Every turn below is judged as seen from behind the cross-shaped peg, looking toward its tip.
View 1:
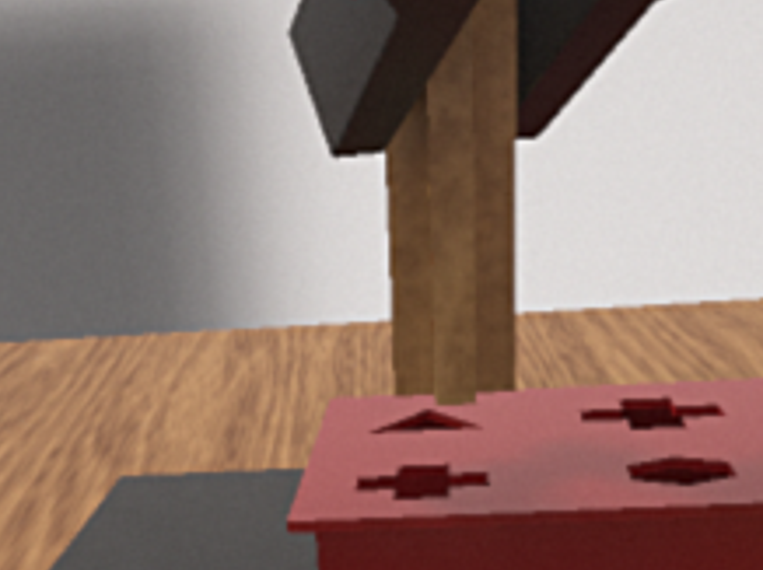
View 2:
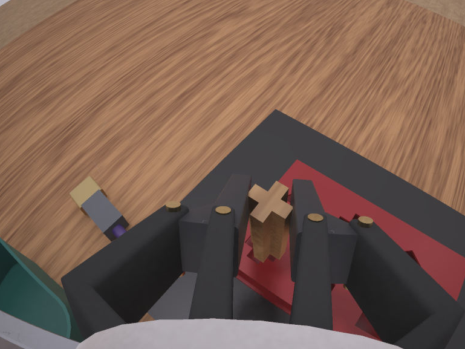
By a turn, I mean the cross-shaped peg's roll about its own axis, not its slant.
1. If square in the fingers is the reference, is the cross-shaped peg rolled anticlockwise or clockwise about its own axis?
Clockwise
